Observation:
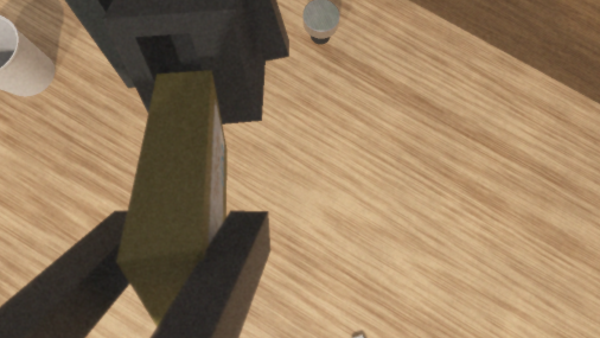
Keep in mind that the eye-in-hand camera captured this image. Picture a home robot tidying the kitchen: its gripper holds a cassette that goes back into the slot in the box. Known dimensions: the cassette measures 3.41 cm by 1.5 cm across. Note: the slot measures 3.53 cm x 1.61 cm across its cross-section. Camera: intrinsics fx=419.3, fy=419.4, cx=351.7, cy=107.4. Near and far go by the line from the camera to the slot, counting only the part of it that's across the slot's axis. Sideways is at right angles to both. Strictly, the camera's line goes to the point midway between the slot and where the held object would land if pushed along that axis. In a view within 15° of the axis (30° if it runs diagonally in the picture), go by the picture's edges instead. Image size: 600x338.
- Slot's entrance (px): [179, 80]
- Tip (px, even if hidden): [195, 113]
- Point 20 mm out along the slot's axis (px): [167, 123]
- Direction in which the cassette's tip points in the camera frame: [-0.21, -0.66, 0.72]

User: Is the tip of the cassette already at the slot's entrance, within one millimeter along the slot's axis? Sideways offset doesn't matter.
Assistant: No
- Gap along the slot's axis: 12 mm
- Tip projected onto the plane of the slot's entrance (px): [201, 88]
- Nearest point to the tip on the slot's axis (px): [172, 104]
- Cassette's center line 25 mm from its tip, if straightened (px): [181, 175]

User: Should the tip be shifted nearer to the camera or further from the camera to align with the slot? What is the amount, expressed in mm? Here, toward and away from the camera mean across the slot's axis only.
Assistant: 1 mm nearer

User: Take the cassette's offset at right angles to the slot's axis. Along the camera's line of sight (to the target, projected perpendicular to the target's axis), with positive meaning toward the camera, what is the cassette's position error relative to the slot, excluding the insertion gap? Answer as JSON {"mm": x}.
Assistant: {"mm": -1}

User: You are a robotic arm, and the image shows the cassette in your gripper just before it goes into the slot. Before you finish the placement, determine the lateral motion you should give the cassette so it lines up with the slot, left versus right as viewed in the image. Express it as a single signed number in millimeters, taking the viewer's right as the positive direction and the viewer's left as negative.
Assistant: -7 mm

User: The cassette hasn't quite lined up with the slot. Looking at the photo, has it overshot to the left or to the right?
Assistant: It has overshot to the right.

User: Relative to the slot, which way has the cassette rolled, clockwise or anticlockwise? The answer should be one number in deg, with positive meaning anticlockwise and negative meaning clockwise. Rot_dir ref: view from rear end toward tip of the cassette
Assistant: -5

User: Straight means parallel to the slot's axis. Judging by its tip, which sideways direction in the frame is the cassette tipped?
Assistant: Left

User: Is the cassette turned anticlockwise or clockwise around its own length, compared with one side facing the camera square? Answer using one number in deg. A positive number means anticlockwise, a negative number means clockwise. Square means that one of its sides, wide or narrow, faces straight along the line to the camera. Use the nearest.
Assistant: 14

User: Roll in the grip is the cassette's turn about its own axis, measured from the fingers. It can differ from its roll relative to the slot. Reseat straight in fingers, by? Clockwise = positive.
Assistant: -5°

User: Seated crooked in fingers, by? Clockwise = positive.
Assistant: +5°

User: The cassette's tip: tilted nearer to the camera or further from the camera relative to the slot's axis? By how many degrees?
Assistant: 3° further

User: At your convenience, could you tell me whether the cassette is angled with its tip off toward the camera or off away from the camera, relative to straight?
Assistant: Away
